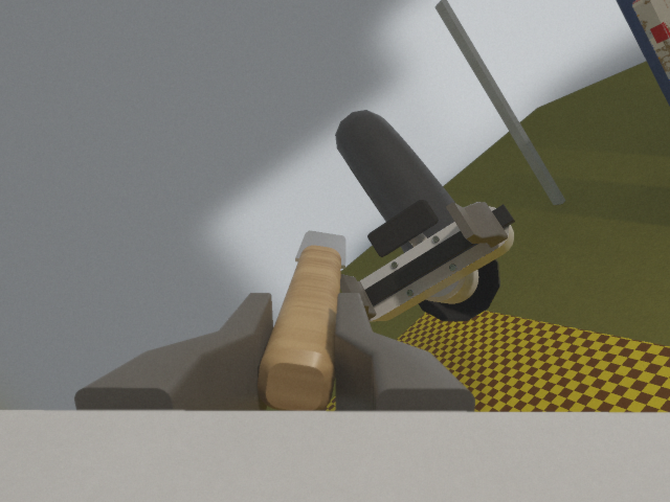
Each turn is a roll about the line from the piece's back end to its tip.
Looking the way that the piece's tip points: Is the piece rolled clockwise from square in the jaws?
yes

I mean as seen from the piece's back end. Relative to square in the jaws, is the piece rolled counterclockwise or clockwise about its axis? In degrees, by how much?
9.2° clockwise
